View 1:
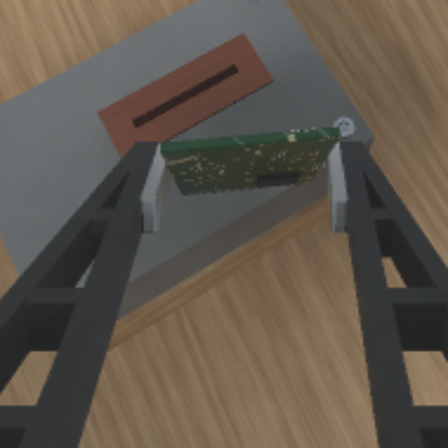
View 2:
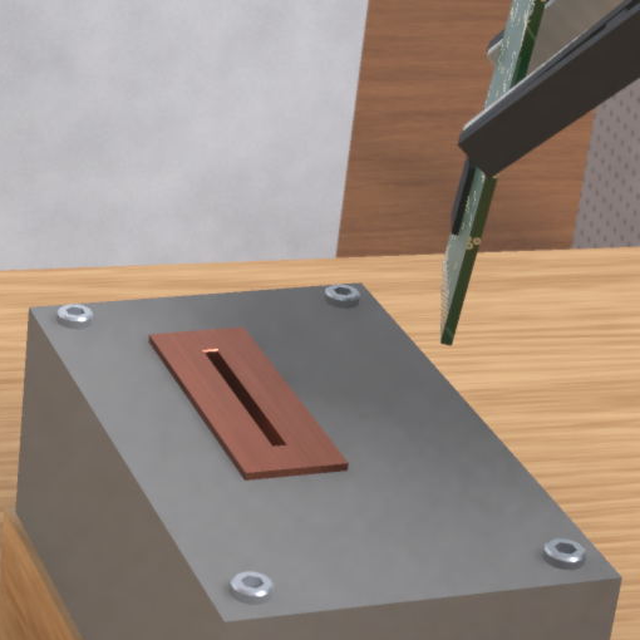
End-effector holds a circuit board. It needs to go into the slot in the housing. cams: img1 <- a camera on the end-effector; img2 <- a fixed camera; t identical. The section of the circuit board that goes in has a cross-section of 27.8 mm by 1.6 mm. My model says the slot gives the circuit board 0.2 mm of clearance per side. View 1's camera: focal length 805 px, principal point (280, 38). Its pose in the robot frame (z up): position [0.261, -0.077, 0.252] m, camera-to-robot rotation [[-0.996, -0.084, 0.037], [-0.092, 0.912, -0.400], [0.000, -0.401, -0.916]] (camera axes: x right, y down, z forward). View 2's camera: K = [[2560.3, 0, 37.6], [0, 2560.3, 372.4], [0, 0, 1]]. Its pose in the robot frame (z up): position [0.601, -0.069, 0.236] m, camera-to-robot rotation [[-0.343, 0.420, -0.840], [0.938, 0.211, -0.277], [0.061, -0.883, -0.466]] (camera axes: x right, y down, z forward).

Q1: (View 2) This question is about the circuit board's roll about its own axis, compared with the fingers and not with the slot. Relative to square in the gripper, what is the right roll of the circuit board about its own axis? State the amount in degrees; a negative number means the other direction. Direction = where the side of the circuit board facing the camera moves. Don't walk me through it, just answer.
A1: 6
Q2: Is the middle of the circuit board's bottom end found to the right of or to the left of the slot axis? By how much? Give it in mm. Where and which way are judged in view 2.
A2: Right, 26 mm
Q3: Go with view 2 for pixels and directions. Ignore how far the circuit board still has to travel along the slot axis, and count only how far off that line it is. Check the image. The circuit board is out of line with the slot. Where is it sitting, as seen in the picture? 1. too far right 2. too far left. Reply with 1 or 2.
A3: 1
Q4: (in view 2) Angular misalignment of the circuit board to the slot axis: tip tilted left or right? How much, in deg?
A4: Left, 6 deg
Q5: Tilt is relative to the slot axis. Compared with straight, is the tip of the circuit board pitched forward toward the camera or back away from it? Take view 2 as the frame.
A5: The tip is pitched forward toward the camera.
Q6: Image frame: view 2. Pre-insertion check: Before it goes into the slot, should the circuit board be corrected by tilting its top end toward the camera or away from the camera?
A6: Its top end should be tilted 2° toward the camera.
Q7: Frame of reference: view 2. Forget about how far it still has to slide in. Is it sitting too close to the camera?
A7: No
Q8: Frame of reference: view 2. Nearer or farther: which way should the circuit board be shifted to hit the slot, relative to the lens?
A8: Nearer
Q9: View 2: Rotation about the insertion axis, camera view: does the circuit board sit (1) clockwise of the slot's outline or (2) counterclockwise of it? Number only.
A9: 1
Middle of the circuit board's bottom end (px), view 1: (246, 186)
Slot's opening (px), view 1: (186, 95)
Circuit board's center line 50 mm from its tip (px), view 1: (250, 145)
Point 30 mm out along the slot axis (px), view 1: (170, 47)
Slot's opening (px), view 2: (244, 396)
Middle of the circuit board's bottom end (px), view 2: (446, 305)
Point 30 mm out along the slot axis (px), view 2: (266, 200)
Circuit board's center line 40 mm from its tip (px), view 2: (518, 40)
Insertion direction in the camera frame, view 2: [-0.06, 0.88, 0.47]
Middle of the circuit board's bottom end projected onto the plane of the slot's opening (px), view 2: (435, 377)
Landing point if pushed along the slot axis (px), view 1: (248, 197)
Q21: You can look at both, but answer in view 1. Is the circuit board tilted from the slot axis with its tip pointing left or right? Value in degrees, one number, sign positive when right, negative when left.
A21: -1
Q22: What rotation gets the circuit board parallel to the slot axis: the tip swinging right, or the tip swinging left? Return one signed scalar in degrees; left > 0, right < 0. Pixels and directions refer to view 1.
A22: -1
